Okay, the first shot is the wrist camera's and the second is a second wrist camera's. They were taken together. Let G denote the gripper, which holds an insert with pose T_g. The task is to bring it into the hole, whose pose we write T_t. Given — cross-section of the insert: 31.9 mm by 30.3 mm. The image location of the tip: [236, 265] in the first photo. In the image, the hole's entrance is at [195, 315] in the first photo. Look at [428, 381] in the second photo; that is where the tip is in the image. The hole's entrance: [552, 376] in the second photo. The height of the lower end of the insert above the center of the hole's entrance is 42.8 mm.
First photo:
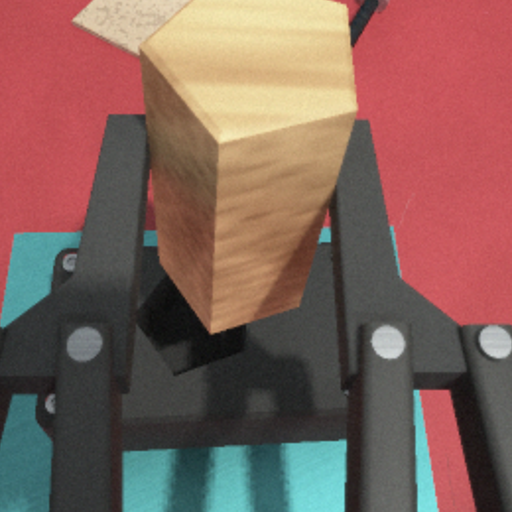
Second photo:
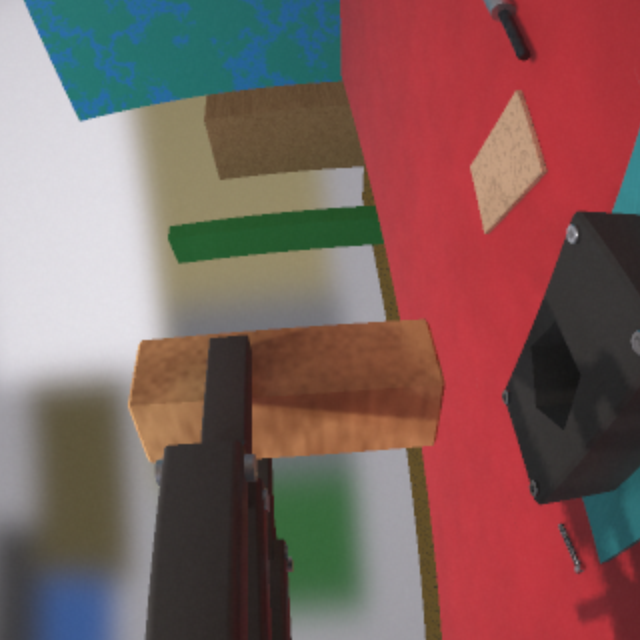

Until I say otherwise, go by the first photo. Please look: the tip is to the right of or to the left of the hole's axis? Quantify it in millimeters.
10 mm right

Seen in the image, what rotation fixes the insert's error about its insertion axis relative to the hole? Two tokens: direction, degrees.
anticlockwise 1.9

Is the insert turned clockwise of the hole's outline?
Yes.

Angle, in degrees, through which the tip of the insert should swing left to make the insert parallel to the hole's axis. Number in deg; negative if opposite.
-0.9

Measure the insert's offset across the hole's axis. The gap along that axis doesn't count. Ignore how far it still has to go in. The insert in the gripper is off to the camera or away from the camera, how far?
To the camera, 5 mm.

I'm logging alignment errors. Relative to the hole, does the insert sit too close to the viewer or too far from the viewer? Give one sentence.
It sits too close to the viewer.
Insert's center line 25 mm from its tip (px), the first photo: [241, 212]
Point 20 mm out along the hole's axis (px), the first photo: [194, 286]
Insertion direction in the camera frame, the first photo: [-0.09, 0.57, 0.81]
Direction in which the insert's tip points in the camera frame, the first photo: [-0.11, 0.58, 0.81]
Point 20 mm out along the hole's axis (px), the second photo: [494, 381]
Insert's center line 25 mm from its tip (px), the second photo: [334, 388]
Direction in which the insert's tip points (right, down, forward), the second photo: [1.00, -0.07, -0.05]
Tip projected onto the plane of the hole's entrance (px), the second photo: [569, 369]
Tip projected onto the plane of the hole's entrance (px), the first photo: [231, 331]

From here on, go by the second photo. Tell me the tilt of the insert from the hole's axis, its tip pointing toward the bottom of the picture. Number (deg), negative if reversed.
0.7

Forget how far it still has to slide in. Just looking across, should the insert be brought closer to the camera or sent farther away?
farther away

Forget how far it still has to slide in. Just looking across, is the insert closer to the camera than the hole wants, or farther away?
closer
